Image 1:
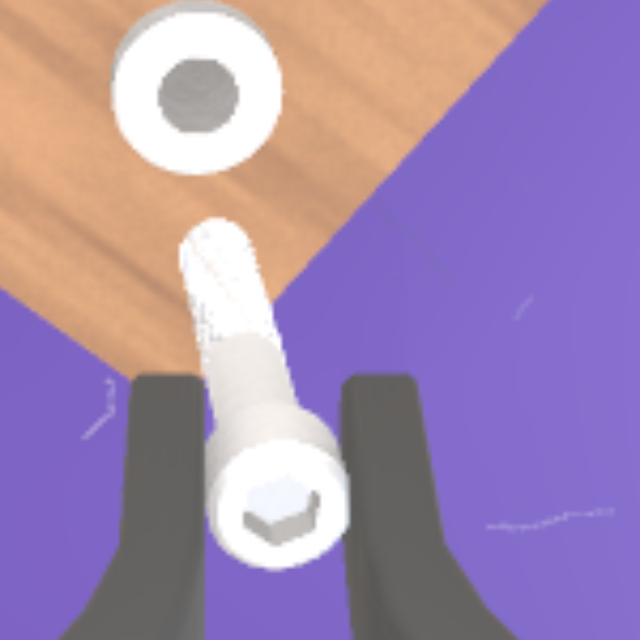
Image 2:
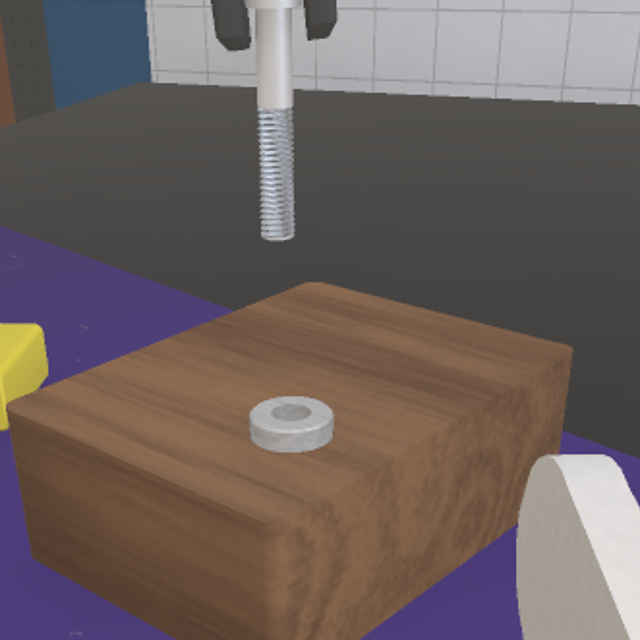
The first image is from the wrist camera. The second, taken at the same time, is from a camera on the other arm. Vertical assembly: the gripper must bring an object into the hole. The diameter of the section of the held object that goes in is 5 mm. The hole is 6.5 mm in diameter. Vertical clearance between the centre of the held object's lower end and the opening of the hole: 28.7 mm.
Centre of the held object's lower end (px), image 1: (215, 252)
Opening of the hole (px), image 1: (198, 96)
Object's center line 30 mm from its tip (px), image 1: (270, 466)
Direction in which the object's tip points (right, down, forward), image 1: [-0.10, -0.43, 0.90]
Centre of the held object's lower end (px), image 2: (278, 236)
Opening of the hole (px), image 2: (291, 412)
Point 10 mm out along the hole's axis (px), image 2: (290, 353)
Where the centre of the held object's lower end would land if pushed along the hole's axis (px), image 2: (281, 415)
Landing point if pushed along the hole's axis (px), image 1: (179, 111)

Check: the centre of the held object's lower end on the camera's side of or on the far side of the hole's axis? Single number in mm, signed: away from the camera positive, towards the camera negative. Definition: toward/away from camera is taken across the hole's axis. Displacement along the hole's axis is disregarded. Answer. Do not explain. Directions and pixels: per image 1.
0.8
